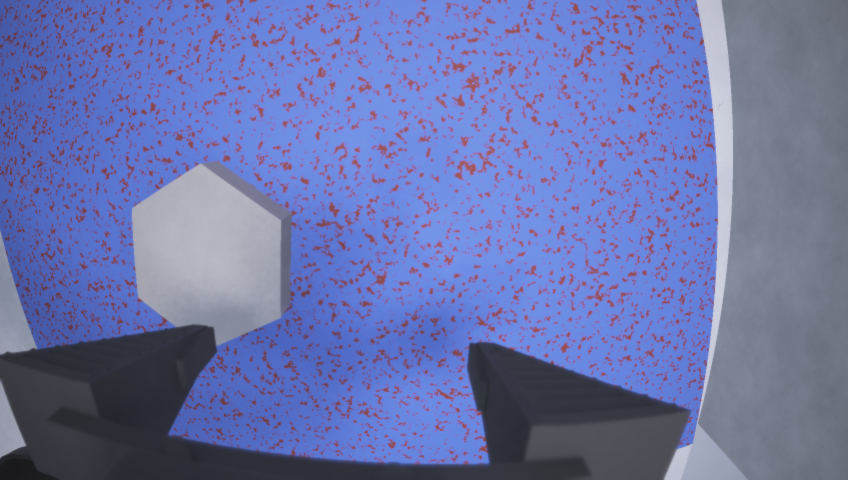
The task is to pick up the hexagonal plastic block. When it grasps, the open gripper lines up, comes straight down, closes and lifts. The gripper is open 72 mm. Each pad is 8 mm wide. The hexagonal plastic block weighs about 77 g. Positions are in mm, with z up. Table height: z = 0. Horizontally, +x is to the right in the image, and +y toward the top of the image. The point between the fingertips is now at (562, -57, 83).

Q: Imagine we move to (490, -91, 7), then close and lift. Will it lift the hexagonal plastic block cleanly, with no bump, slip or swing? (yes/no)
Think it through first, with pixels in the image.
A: Open fingertips: (161, 327) and (291, 341)
Their height above the table: 7 mm
Way in: clear.
The fingers overlap it by 10 mm from their tips.
They meet a corner or a slope.
That's too steep for friction to hold.
Answer: no

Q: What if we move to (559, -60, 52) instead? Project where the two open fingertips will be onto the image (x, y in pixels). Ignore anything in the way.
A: (245, 308) and (449, 319)

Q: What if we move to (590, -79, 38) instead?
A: (338, 341) and (522, 346)

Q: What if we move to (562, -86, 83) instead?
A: (233, 420) and (463, 437)

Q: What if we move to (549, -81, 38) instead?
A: (241, 342) and (418, 354)

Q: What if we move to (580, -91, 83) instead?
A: (290, 438) and (519, 445)

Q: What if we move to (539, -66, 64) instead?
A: (183, 336) and (388, 353)

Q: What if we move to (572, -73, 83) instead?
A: (258, 389) and (501, 401)

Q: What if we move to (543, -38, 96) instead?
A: (127, 290) and (397, 311)
